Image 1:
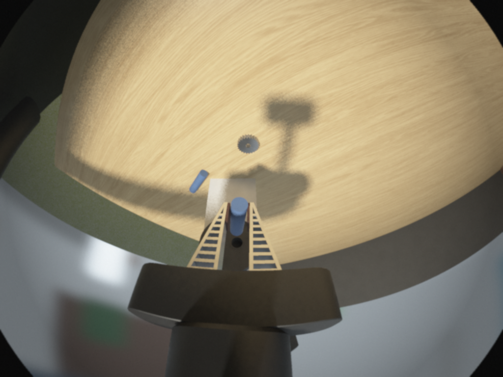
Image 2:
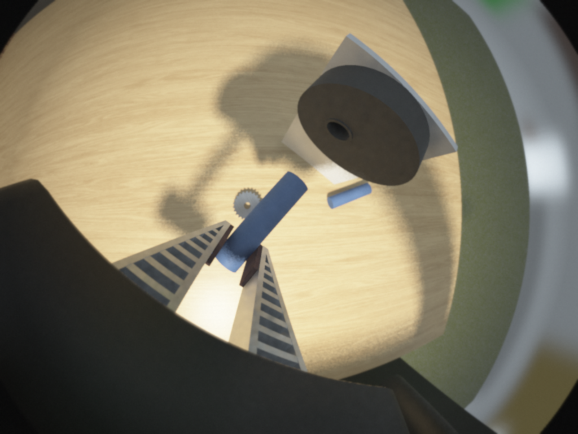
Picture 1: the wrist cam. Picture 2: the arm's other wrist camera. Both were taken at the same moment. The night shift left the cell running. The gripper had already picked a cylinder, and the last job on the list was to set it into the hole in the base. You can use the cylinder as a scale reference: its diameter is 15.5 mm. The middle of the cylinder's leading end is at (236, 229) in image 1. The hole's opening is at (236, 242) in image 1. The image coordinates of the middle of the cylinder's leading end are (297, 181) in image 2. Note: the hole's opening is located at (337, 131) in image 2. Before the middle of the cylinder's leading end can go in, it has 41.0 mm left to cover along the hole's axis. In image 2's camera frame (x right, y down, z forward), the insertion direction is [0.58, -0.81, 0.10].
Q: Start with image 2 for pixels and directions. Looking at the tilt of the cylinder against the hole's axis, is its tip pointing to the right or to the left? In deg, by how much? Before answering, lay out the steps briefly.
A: Tip at (297, 181)
50 mm back along its center line: (237, 248)
If it were straight, that would be at (244, 253)
The difference has a component of 8.4 px to the left
At about 1.83 px/mm, that's 8.4 / 1.83 = 4.6 mm
Its back end leans asin(4.6 / 50) = 5° that way, so its tip points to the right
=> 5 deg right
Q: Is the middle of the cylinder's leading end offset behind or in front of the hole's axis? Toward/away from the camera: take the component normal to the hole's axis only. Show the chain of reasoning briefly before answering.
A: Image 2: tip at (297, 181), hole at (337, 131)
Image 1: tip at (236, 229), hole at (236, 242)
Let g be the gap along the axis, d the offset away from image 2's camera, and s the offset to the right in image 2
s ≈ -1.6 mm
In image 2 it looks 35.6 mm out along the axis: 0.84 g + 0.55 d = 35.6
In image 1 it looks 15.3 mm out along the axis: 0.32 g + 0.95 d + 0.03 s = 15.3
Solving: g = 40.8 mm, d = 2.4 mm
=> Behind
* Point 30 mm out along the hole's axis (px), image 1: (235, 234)
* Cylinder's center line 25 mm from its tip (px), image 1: (237, 221)
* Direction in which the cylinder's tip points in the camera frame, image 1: [-0.12, 0.58, 0.80]
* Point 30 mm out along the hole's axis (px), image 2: (311, 166)
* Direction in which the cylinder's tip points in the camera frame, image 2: [0.65, -0.75, 0.12]
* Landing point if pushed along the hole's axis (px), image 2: (334, 131)
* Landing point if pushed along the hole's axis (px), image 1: (237, 240)
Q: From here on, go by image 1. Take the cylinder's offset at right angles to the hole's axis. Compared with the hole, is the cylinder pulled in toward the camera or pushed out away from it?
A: Pushed out
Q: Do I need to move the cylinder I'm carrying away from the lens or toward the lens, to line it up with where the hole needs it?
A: I need to move it toward the lens.
